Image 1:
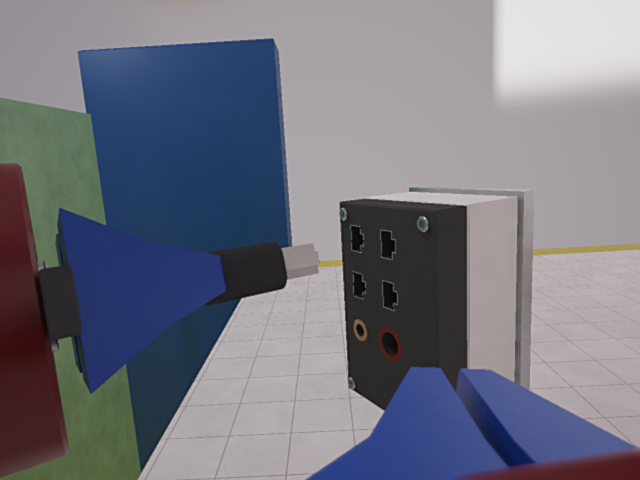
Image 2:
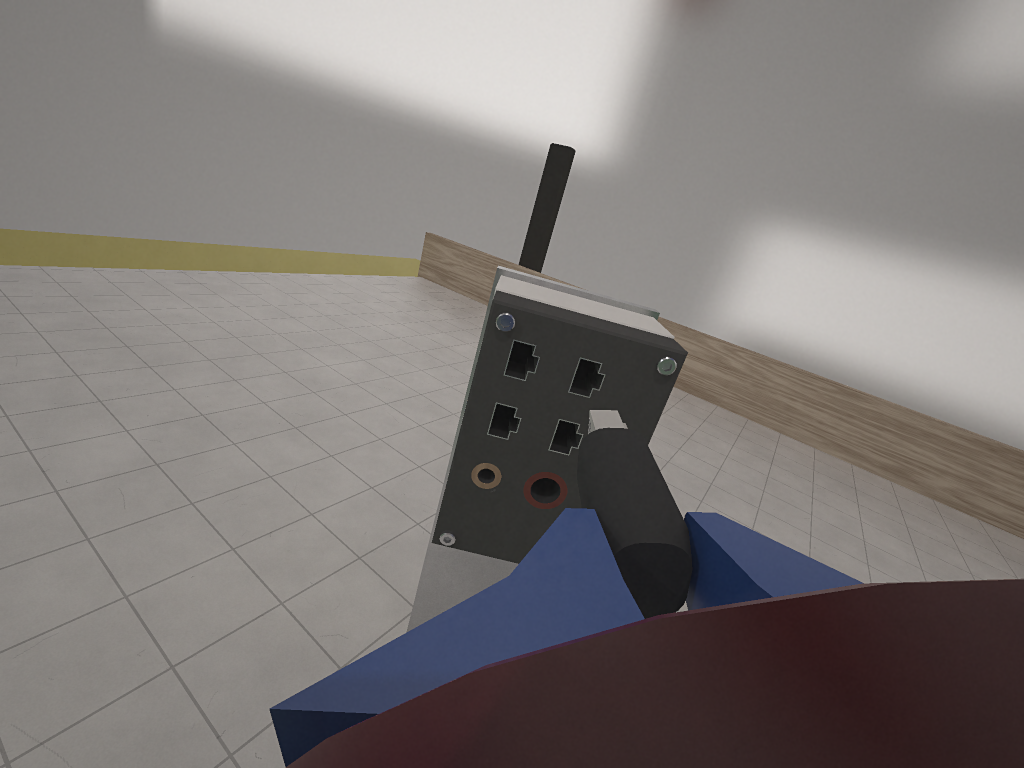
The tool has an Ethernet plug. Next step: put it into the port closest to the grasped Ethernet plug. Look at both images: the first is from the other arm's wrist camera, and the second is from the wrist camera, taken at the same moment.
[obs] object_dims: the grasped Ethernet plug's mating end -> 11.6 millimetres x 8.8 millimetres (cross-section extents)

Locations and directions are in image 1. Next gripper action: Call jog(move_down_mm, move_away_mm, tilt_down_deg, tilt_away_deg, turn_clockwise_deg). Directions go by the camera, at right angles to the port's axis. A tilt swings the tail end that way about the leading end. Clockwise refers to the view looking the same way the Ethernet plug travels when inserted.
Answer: jog(0.0, 0.0, 0, 0, 15)

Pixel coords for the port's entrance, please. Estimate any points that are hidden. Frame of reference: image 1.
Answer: (386, 244)

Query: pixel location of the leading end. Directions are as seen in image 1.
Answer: (312, 258)

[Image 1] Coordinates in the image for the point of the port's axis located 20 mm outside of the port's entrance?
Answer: (348, 252)

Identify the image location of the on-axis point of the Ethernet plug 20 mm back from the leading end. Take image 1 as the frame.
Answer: (264, 267)

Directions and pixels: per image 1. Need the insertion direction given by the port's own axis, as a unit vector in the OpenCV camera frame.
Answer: [0.84, -0.14, 0.52]

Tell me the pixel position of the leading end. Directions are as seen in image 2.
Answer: (601, 431)

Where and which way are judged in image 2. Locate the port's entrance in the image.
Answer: (584, 378)

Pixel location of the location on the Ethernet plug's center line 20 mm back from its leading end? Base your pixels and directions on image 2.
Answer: (615, 476)

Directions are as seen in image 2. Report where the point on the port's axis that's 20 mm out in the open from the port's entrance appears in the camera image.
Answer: (592, 403)

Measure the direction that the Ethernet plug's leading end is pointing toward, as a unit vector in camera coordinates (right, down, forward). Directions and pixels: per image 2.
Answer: [0.04, -0.37, 0.93]

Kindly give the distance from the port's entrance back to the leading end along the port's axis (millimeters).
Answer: 37 mm

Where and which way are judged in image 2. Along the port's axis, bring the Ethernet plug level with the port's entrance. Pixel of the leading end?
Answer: (585, 377)

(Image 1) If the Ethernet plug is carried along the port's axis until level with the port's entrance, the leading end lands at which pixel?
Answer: (386, 244)
